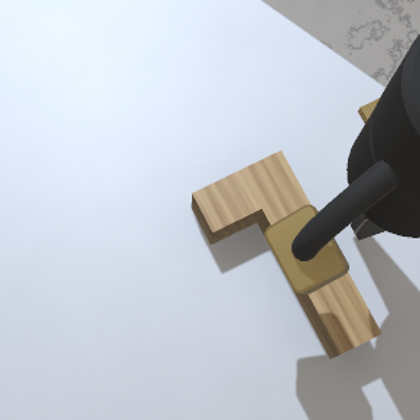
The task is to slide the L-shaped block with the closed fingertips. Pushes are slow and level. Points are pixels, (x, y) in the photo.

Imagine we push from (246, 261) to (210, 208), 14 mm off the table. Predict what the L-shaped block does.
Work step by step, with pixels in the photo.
In the photo, it goes mostly up.
The center of mass is at (289, 245).
The push's line passes left of the center of mass.
Pushing up, left of the center of mass, turns it clockwise.
Answer: It slides, and turns clockwise by about 10° (seen from above).
